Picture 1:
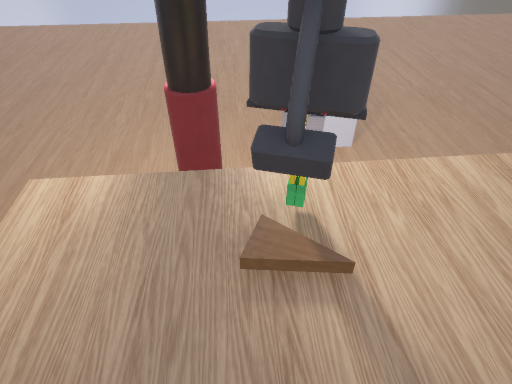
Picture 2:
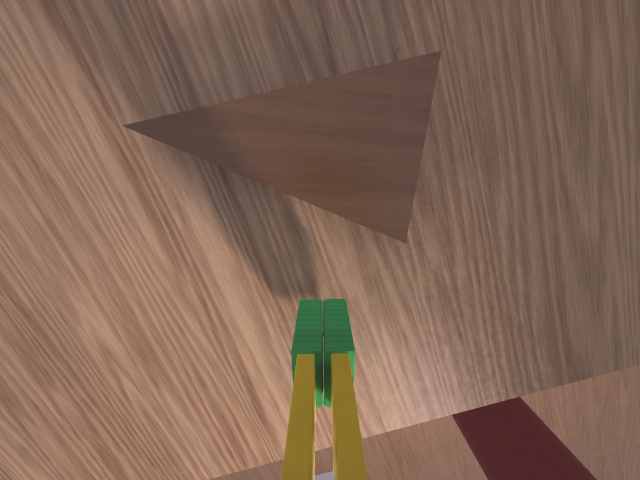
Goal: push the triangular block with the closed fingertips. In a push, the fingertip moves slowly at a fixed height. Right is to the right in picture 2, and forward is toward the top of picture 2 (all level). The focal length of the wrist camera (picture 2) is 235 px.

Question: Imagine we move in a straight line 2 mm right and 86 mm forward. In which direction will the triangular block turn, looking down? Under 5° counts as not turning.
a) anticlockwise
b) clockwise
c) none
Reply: a

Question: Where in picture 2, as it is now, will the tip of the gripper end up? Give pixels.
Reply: (328, 91)
